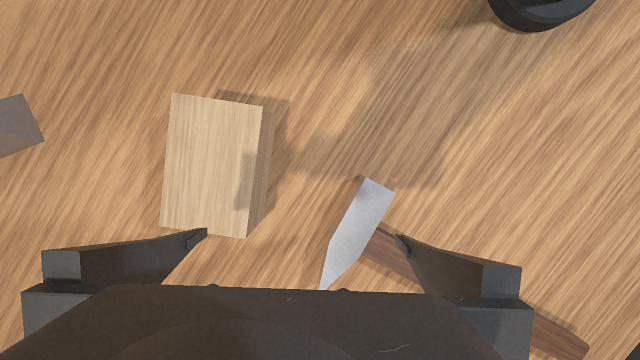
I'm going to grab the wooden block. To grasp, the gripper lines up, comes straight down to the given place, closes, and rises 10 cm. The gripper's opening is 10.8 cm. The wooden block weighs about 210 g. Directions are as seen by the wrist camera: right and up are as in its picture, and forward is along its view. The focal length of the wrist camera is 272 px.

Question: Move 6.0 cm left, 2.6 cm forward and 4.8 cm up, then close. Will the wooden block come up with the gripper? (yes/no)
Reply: no

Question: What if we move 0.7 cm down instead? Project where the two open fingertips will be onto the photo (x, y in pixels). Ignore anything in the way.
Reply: (207, 244) and (394, 250)

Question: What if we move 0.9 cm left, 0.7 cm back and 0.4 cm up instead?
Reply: (186, 226) and (382, 233)

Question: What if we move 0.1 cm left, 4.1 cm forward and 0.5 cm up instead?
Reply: (229, 214) and (377, 219)

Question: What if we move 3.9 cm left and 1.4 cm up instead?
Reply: (140, 207) and (327, 214)
